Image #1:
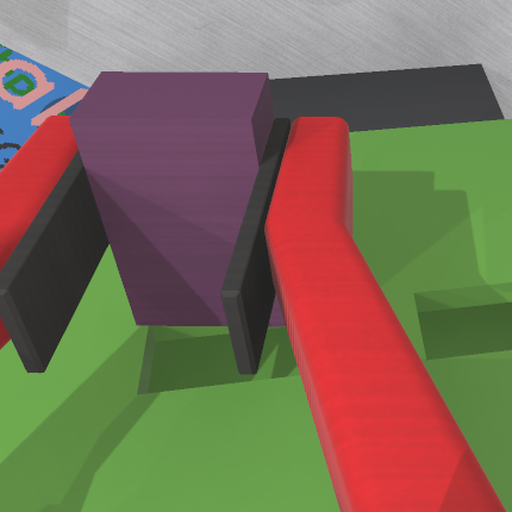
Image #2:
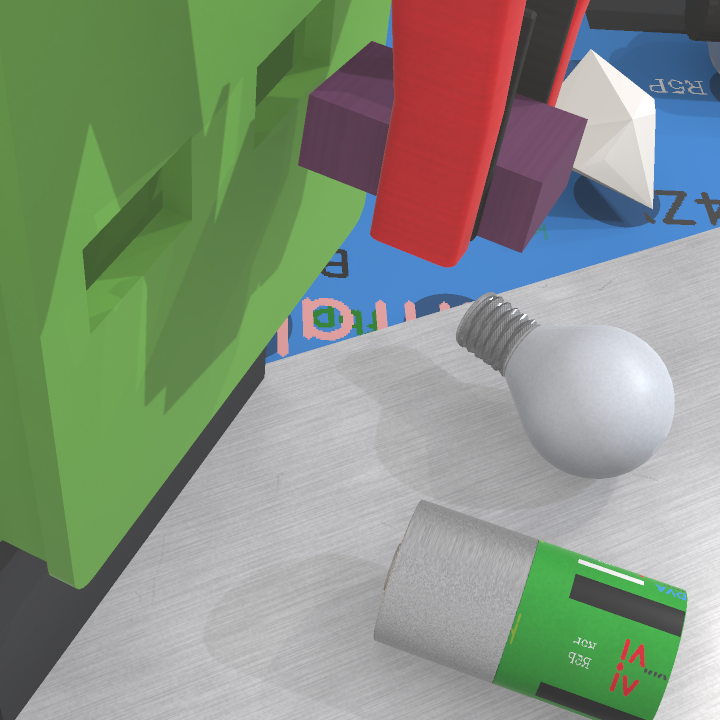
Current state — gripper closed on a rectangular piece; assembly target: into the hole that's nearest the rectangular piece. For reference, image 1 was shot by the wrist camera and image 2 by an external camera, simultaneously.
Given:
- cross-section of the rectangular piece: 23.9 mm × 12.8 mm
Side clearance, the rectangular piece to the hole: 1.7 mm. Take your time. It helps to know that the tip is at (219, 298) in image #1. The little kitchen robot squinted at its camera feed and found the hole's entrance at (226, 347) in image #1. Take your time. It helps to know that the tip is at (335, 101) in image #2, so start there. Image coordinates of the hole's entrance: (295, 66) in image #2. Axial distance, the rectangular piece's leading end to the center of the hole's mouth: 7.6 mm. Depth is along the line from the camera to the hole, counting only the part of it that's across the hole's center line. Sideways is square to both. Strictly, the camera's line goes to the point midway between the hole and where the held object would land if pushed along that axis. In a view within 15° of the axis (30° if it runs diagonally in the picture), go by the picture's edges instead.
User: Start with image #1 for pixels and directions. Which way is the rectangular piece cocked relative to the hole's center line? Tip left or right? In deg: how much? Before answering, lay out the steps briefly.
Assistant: Tip at (219, 298)
30 mm back along its center line: (185, 148)
If it were straight, that would be at (185, 148)
The difference has a component of 0.0 px left
At about 7.23 px/mm, that's 0.0 / 7.23 = 0.0 mm
Its rear end leans asin(0.0 / 30) = 0° that way
So: 0°
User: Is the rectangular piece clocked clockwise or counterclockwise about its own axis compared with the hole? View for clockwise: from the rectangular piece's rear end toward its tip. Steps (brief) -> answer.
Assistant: Across its tip, its midline runs from (148, 297) to (291, 298)
Matched to the hole, that would run from (145, 306) to (291, 290)
So it's rolled about 9° clockwise
So: clockwise
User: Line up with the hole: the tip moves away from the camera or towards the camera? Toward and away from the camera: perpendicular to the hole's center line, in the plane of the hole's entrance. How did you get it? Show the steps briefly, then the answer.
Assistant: Image #1: tip at (219, 298), hole at (226, 347)
Image #2: tip at (335, 101), hole at (295, 66)
Let g be the gap along the axis, d the offset away from image #1's camera, and s the offset to the right in image #1
s ≈ 0.7 mm
In image #1 it looks 8.2 mm out along the axis: 0.7 g + 0.72 d = 8.2
In image #2 it looks 8.0 mm out along the axis: 0.94 g + 0.27 d - 0.22 s = 8.0
Solving: g = 7.5 mm, d = 4.1 mm
So: towards
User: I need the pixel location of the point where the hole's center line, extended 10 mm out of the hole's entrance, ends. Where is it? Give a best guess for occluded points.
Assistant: (216, 304)
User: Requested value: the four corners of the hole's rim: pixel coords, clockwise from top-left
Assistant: (149, 321), (306, 304), (309, 374), (136, 394)
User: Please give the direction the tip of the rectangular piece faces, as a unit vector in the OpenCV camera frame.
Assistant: [0.00, 0.79, 0.62]
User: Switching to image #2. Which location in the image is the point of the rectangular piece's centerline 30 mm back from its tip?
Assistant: (503, 165)
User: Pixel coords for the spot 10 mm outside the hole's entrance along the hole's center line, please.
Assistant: (350, 86)
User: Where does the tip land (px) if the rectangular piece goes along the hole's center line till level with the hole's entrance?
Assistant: (294, 86)
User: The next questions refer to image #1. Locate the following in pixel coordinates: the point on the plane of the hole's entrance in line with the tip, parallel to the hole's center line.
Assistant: (226, 329)
